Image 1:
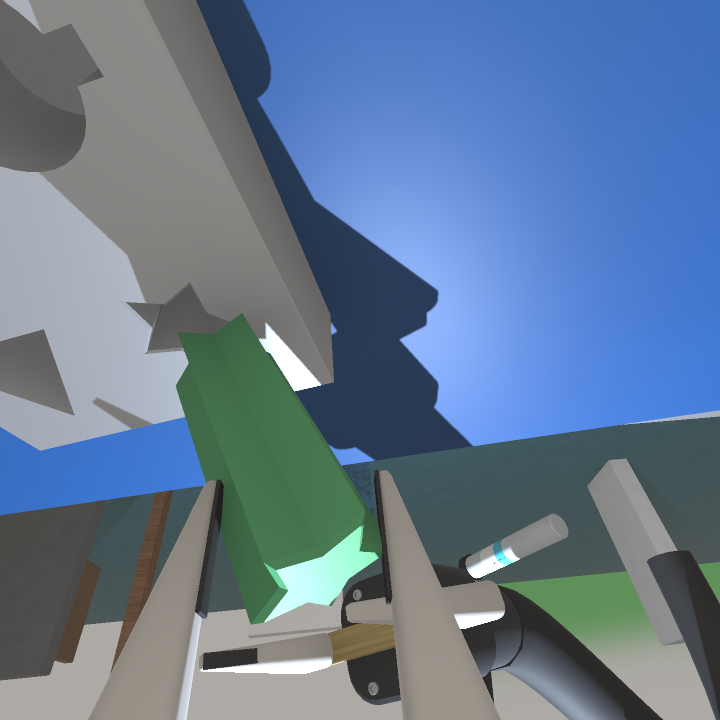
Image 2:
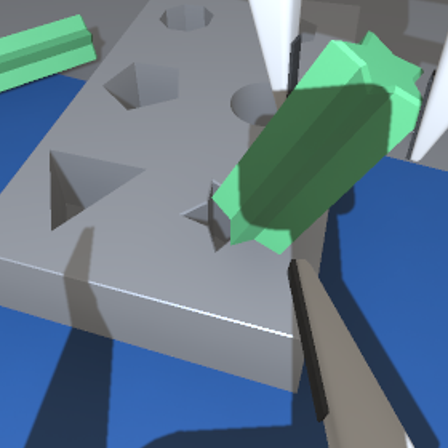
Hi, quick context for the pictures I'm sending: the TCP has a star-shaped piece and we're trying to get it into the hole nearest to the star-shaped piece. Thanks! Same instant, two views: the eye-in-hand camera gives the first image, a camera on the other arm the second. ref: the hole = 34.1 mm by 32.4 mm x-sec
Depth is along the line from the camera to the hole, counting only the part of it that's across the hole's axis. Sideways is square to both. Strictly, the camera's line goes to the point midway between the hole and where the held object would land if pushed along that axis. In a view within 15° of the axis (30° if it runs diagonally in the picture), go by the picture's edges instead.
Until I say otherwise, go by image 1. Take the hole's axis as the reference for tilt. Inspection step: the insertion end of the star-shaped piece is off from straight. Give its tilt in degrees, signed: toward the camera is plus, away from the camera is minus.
-18°
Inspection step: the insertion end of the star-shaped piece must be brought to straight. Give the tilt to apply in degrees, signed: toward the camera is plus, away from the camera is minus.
18°
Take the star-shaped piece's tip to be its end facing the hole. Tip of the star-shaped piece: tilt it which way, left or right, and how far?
18° to the right
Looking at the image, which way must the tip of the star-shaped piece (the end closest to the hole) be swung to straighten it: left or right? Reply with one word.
right
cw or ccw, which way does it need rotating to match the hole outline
ccw
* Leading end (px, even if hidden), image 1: (220, 354)
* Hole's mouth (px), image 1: (184, 328)
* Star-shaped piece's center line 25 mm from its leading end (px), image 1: (243, 403)
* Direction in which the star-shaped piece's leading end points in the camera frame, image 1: [-0.48, -0.54, 0.69]
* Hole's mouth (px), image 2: (228, 212)
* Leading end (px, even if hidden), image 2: (249, 219)
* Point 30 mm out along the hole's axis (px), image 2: (229, 157)
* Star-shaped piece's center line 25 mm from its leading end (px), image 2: (284, 180)
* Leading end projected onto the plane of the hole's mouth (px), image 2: (249, 233)
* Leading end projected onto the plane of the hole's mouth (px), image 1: (223, 336)
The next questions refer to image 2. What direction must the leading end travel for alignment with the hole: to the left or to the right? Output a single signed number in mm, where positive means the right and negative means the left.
-8
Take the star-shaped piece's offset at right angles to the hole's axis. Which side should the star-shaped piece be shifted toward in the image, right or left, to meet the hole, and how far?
Left, 8 mm
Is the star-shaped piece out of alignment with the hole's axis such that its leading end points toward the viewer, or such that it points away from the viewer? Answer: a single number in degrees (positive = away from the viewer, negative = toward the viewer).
3
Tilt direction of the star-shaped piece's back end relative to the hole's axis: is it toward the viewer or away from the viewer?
Toward
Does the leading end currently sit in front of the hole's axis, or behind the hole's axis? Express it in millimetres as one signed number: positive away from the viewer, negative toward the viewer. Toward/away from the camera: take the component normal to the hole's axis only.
-9
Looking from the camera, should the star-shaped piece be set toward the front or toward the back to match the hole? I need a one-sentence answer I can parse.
It should be set toward the back.
